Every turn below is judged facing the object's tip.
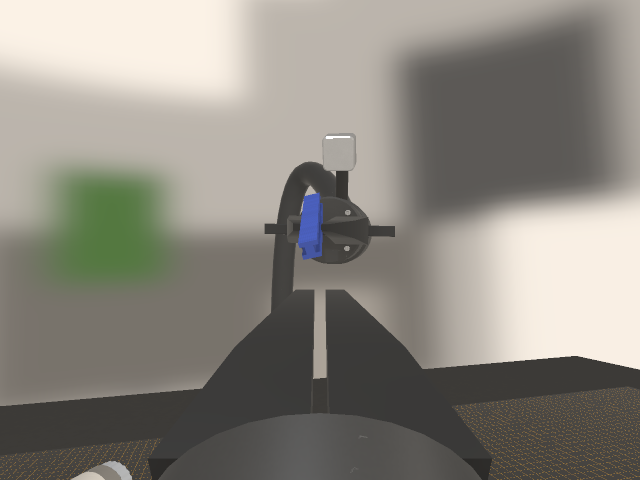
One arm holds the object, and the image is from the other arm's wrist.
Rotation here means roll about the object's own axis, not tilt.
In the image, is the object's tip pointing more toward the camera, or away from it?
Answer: Toward
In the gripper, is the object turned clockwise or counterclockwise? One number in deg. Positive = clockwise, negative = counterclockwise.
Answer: -11
